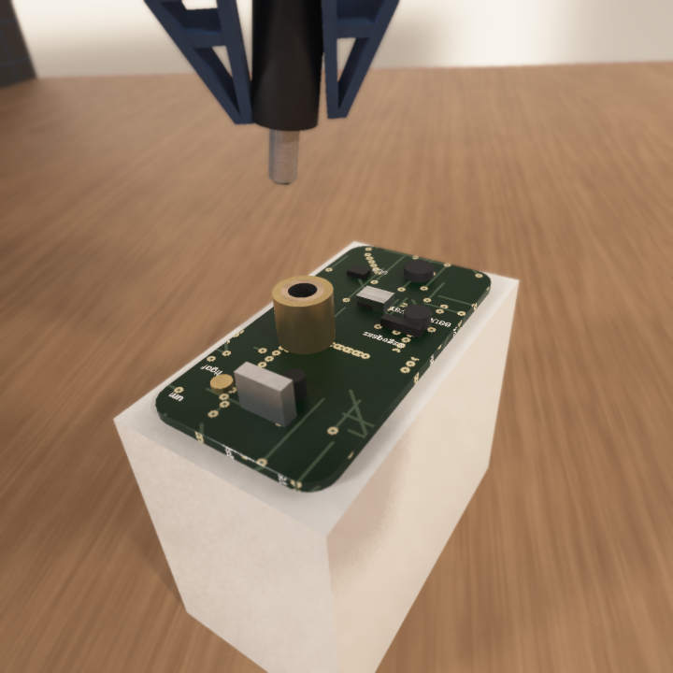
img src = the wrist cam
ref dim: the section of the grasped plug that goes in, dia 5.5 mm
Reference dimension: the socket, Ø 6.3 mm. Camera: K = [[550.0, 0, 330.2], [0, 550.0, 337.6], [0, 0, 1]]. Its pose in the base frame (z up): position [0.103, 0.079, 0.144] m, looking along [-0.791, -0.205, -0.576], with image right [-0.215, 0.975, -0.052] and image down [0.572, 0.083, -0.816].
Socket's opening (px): (302, 290)
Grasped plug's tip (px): (282, 181)
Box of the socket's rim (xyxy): [287, 283, 317, 298]
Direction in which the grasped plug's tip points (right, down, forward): [-0.09, 0.80, 0.60]
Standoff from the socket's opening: 23 mm
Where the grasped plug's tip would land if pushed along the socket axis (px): (293, 288)
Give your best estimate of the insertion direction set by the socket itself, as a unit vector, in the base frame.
[0.00, 0.00, -1.00]
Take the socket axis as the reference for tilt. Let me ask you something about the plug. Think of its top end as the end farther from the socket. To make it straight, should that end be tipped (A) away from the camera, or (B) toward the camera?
A
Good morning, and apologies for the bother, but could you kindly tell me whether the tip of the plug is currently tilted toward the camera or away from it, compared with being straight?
Away
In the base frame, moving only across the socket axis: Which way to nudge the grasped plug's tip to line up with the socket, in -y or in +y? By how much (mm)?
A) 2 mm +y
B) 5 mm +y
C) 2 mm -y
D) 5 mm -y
A
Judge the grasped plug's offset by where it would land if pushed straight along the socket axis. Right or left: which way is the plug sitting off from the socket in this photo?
left
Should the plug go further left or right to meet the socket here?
right
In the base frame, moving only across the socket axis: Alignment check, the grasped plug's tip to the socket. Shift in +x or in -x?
+x
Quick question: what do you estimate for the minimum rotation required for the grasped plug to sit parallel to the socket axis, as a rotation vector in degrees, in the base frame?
[8, 0, 0]
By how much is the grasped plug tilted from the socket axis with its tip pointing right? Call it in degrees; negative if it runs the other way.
-7.9
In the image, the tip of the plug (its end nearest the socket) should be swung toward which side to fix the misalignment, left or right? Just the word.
right
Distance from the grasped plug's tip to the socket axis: 2 mm
